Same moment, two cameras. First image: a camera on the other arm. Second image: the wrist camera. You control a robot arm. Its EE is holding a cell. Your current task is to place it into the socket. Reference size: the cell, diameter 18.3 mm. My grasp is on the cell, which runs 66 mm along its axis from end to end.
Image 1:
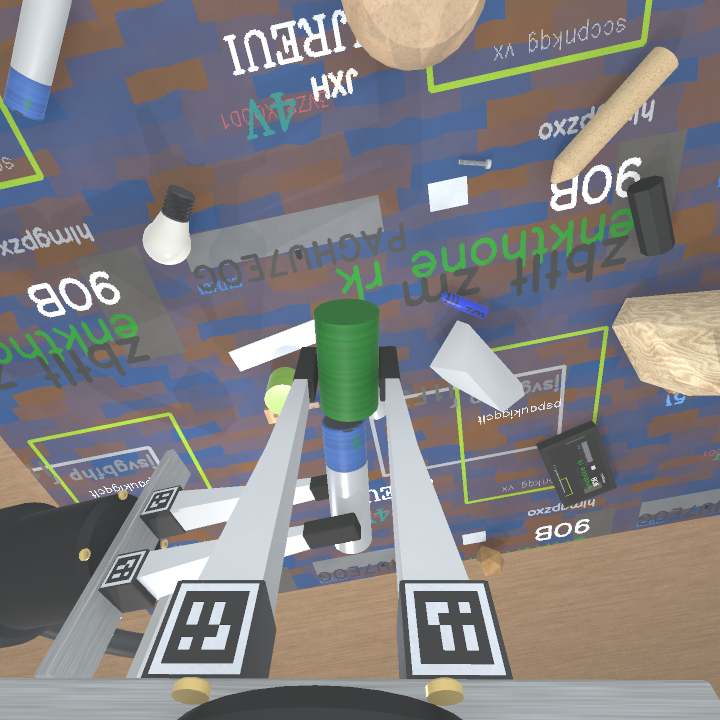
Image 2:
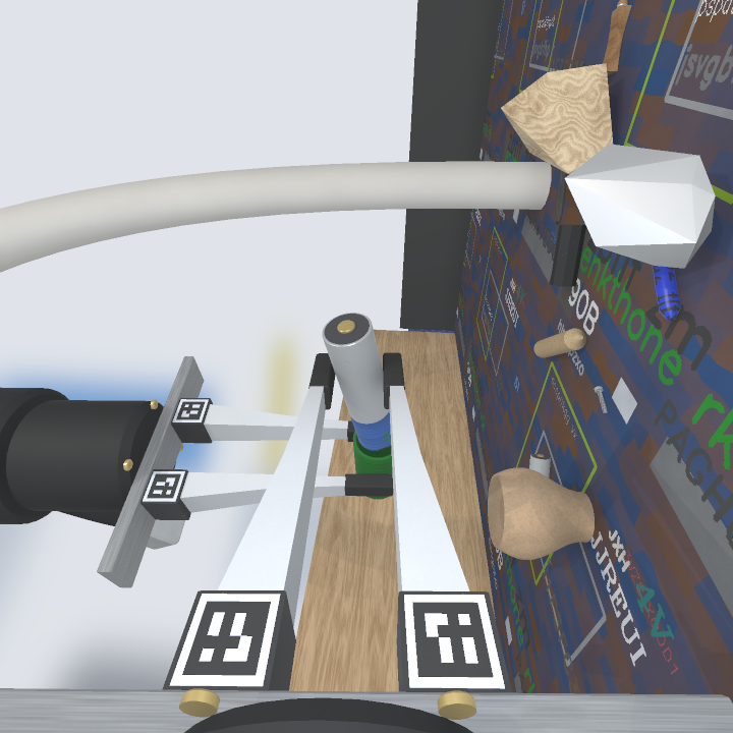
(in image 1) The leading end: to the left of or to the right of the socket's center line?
Left
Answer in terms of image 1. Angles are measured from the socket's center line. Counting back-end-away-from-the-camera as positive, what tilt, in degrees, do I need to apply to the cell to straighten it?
10 degrees
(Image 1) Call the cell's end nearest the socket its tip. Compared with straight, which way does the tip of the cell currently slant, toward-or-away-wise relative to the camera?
Away from the camera
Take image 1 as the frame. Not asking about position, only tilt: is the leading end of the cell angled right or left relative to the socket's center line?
Left
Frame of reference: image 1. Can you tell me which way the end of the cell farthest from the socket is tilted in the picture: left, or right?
Right
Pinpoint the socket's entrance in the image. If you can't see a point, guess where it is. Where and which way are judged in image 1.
[349, 403]
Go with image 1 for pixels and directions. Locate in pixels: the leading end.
[343, 418]
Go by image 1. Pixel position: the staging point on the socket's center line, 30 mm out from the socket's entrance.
[351, 457]
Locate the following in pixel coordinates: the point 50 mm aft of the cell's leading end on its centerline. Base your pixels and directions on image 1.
[350, 514]
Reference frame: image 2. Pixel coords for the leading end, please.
[377, 434]
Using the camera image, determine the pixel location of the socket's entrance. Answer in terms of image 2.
[377, 438]
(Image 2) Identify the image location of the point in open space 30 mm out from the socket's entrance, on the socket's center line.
[377, 400]
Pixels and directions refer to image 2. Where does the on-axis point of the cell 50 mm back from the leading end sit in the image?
[355, 357]
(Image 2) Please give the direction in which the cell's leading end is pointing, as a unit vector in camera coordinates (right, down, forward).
[0.19, 0.69, 0.70]
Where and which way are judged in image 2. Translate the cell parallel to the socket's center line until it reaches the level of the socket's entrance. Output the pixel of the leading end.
[377, 443]
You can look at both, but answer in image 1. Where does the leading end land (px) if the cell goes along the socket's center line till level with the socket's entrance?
[342, 403]
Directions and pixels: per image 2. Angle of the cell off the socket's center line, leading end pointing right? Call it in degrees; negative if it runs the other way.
10
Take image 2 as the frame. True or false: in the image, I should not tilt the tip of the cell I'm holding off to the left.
False
